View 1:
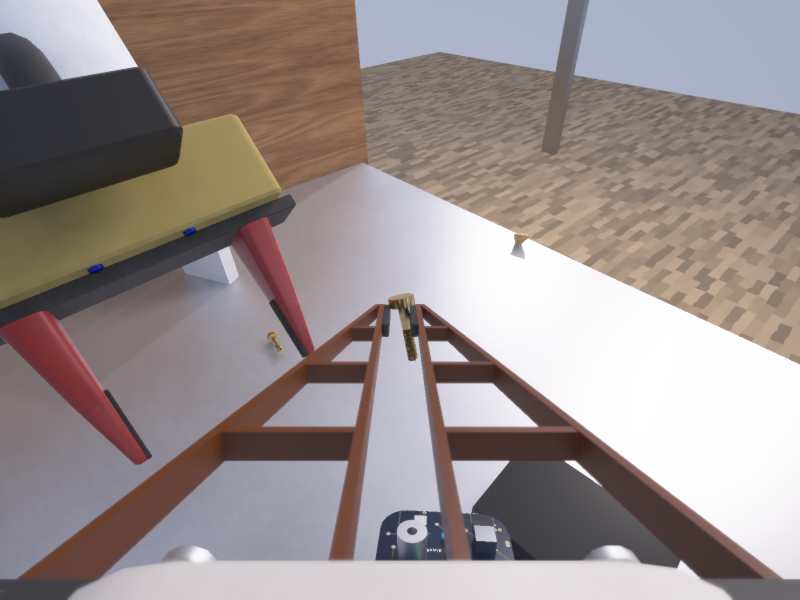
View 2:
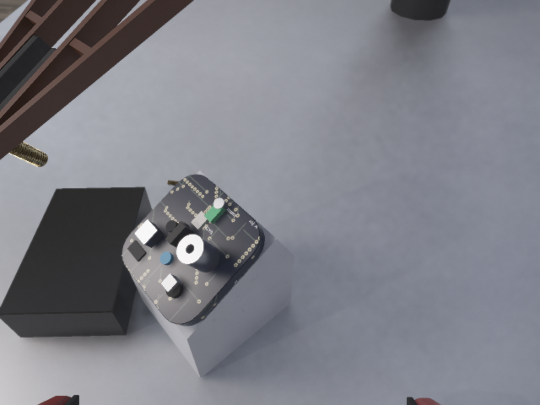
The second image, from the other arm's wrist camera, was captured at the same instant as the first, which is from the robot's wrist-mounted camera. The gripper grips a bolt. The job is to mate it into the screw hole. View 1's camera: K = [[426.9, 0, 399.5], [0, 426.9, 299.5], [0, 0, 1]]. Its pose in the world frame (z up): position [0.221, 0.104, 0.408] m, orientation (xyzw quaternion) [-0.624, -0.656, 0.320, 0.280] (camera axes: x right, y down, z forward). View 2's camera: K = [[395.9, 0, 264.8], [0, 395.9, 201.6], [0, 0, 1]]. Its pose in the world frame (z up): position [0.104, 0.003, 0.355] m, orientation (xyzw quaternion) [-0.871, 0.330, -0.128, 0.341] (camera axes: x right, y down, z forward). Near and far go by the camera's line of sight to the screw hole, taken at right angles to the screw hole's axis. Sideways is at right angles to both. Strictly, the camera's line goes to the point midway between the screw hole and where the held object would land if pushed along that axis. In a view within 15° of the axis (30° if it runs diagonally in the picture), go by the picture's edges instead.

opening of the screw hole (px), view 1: [412, 531]
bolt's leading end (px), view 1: [413, 359]
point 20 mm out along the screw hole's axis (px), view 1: [412, 489]
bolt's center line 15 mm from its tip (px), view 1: [405, 321]
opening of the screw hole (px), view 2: [190, 248]
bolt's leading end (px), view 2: [41, 160]
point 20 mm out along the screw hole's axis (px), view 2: [163, 233]
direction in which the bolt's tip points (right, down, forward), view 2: [0.21, 0.27, 0.94]
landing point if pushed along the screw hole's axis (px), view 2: [191, 246]
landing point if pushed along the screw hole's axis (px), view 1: [412, 533]
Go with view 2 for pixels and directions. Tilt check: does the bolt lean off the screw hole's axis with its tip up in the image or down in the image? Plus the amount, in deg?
3° up
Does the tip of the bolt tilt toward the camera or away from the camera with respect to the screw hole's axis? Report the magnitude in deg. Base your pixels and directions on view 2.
11° away
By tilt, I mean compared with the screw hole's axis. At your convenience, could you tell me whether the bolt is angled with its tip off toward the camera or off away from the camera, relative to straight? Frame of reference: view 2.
Away
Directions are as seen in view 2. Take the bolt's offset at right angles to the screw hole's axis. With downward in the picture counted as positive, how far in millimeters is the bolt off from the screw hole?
-1.1 mm
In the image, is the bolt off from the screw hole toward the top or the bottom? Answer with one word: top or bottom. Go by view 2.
top
